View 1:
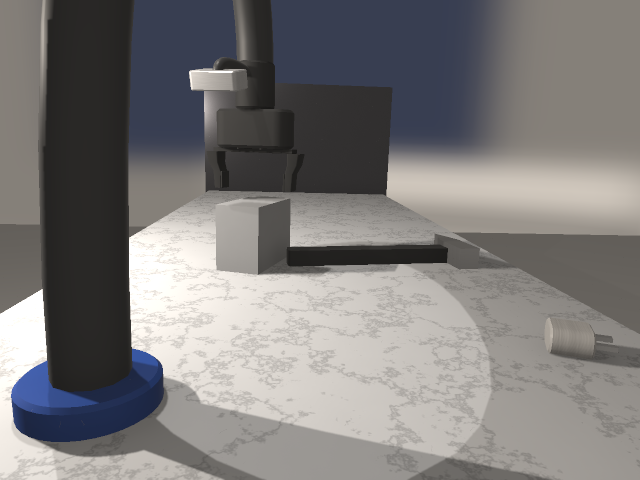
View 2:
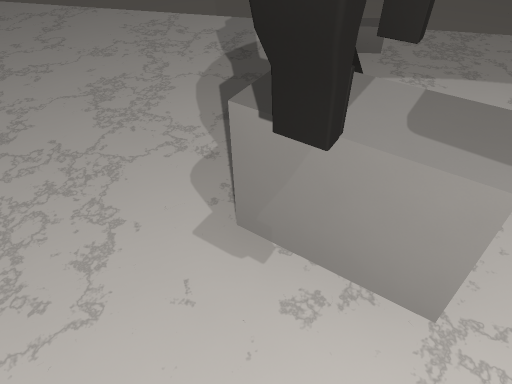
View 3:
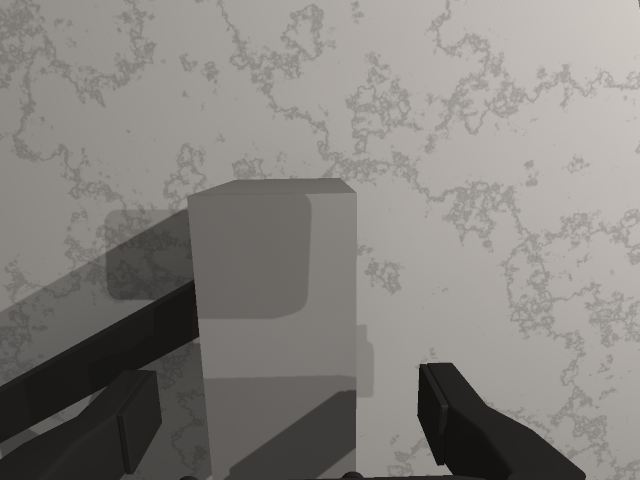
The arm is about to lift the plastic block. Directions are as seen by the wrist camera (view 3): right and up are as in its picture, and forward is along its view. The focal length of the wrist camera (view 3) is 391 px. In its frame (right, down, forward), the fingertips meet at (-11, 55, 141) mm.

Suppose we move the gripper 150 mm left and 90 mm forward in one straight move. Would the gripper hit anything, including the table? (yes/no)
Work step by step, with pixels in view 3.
Path of the gripper's tip: (289, 393) to (46, 333)
Height above the table: 106 mm to 16 mm
After 31 mm, a finger hits the plastic block at (342, 351).
Answer: yes
